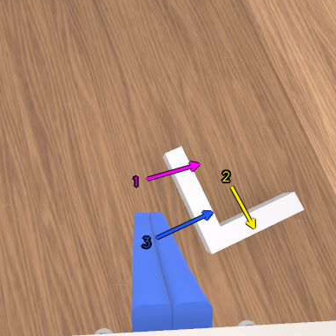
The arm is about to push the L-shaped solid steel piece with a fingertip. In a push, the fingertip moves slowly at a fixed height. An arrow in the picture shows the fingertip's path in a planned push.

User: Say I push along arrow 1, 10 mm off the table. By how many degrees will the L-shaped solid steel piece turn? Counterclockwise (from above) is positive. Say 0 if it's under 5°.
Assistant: -23
